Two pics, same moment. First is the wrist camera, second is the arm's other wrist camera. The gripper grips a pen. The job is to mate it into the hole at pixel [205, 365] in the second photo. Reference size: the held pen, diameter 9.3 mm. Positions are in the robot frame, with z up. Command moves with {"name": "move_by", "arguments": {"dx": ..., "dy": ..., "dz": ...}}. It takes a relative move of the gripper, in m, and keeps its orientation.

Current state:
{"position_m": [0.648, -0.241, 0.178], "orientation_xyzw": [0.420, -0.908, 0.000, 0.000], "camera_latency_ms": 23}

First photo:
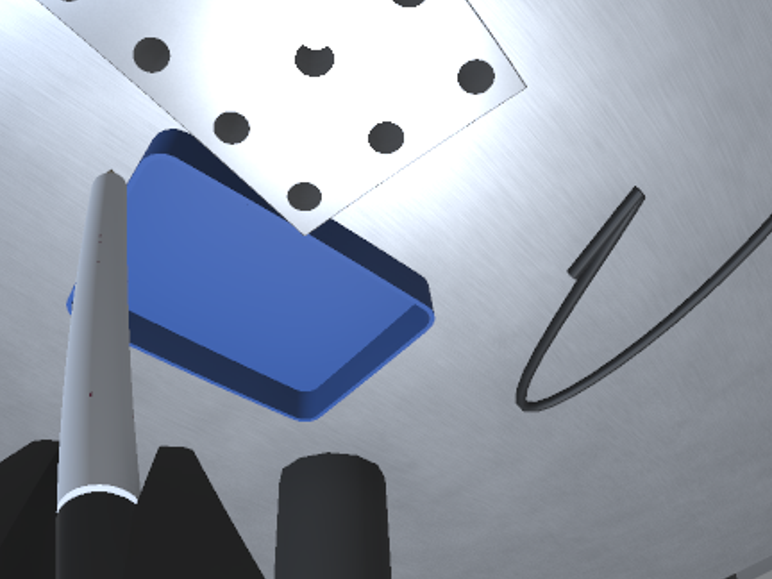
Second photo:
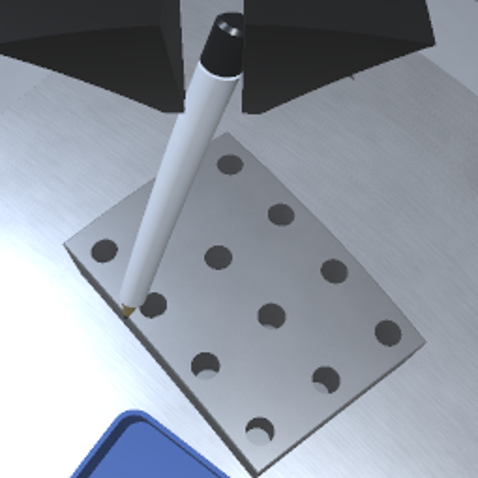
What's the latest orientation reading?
[0.420, -0.908, 0.000, 0.000]
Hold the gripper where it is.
{"name": "move_by", "arguments": {"dx": 0.000, "dy": 0.000, "dz": 0.000}}
